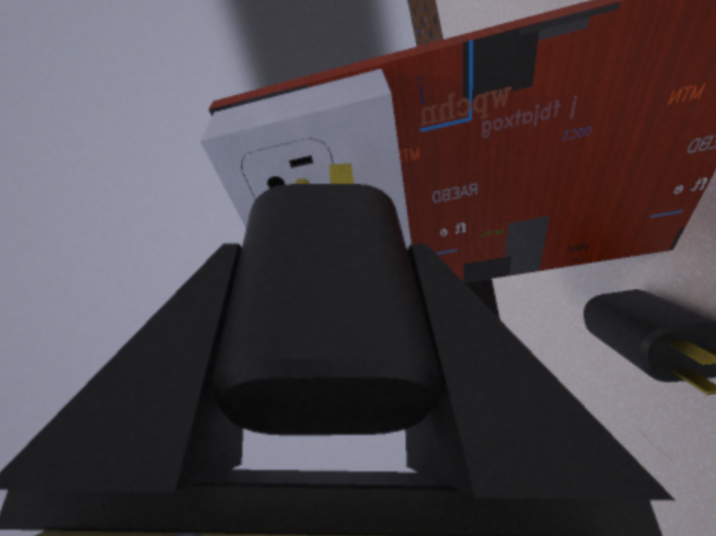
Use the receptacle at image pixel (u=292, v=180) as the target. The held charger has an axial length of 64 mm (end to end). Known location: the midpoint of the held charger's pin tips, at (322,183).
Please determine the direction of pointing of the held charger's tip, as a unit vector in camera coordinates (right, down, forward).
[0.00, -0.65, 0.76]

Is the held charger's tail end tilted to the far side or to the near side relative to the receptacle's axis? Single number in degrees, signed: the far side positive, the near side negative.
0

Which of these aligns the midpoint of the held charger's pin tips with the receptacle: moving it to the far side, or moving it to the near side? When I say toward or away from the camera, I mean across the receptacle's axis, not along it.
Far side

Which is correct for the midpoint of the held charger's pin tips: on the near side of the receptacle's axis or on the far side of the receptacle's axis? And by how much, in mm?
10.1 mm to the near side

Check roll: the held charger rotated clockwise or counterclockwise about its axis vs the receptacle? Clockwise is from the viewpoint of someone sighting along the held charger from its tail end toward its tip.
Clockwise

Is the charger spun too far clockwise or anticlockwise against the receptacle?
clockwise

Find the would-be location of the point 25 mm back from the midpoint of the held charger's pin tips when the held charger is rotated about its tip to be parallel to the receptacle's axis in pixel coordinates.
(323,242)

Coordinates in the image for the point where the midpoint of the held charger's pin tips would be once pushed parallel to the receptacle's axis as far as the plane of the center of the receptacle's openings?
(321,156)

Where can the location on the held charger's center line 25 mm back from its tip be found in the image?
(323,242)

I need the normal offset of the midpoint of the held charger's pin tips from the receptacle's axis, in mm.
14.0
